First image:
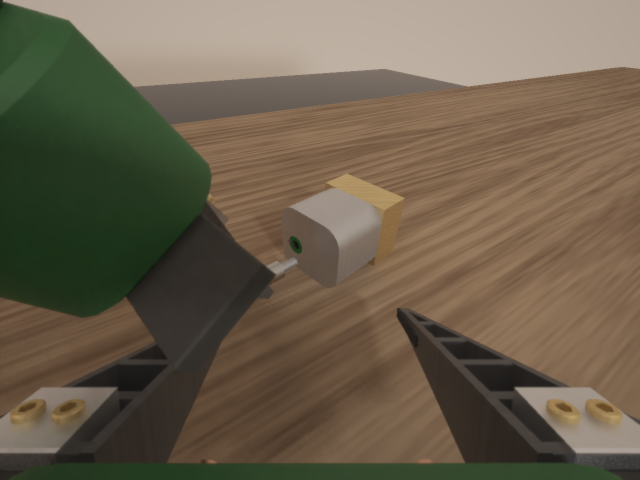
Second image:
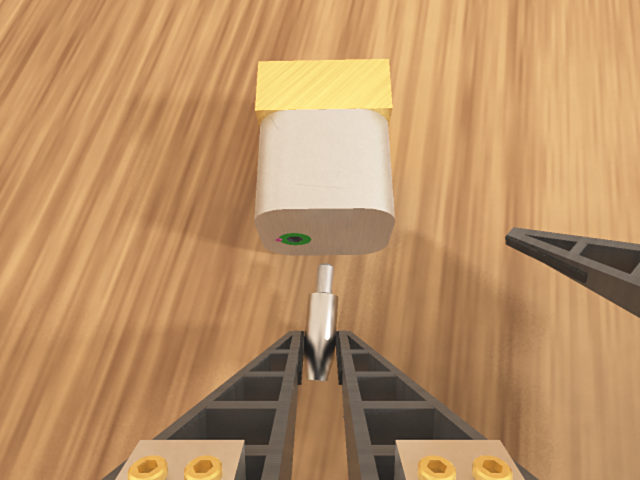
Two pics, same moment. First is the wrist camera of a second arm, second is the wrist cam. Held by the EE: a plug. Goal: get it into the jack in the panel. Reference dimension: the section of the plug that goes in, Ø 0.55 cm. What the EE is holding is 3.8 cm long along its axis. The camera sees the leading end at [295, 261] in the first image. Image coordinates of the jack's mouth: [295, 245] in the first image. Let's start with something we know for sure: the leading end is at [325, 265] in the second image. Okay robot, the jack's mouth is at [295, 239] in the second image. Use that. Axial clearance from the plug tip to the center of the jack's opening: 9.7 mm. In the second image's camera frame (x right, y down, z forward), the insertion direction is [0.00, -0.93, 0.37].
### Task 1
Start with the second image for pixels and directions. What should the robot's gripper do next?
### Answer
Swing the plug's back end 5° to the right, pivoting on its leading end. Move the plug 11.0 mm to the left. Then guide it straight in.
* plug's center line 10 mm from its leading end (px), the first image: [281, 268]
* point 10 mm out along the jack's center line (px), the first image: [282, 252]
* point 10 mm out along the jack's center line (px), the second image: [294, 266]
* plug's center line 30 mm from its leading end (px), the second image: [318, 354]
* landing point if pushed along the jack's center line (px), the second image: [325, 239]
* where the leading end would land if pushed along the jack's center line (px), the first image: [308, 253]

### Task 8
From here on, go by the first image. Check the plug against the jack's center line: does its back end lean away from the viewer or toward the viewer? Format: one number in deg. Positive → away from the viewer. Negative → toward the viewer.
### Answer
4
